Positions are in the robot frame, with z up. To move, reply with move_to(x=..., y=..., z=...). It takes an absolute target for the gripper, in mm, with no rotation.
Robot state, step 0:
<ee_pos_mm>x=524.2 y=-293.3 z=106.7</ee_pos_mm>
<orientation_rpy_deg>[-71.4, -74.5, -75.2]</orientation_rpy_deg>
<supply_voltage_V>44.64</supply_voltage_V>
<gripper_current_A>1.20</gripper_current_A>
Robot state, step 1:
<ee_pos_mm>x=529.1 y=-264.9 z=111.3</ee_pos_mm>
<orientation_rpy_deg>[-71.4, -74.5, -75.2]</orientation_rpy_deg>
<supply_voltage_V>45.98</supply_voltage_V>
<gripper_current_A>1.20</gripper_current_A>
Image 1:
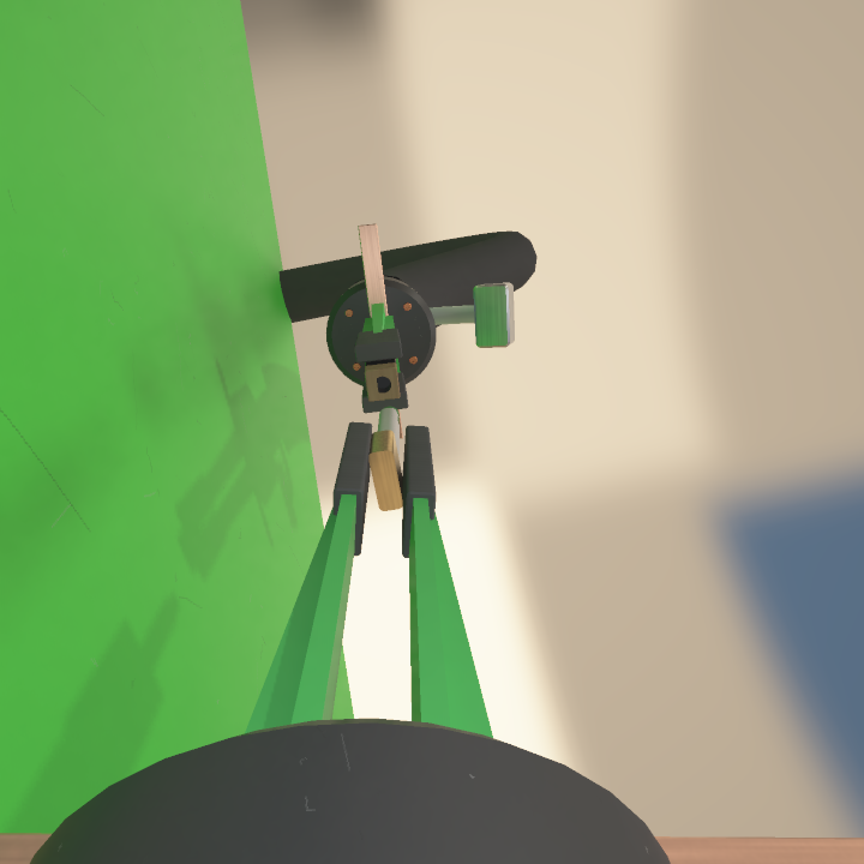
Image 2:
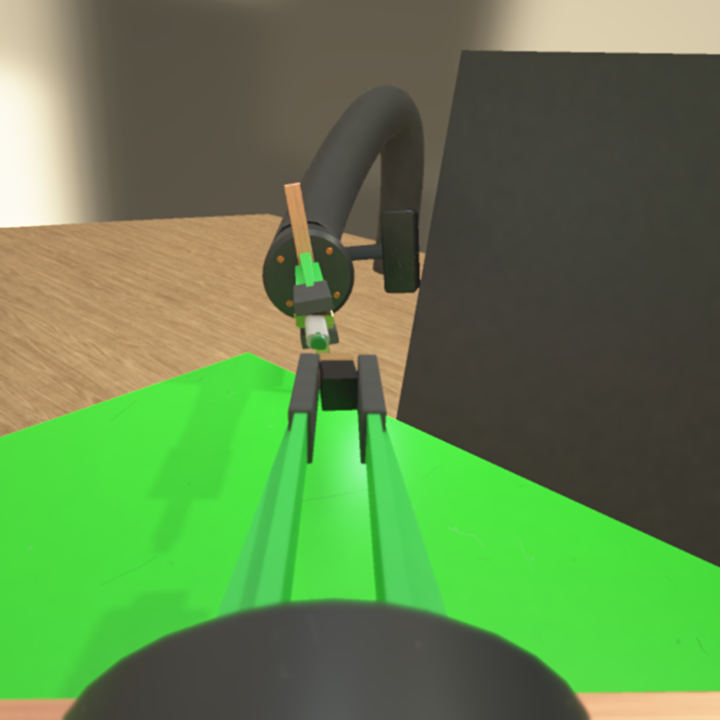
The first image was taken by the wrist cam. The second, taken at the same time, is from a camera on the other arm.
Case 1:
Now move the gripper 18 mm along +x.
move_to(x=547.1, y=-264.9, z=111.3)

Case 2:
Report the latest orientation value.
[-71.4, -74.5, -75.2]

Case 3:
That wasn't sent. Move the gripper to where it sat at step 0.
move_to(x=524.2, y=-293.3, z=106.7)
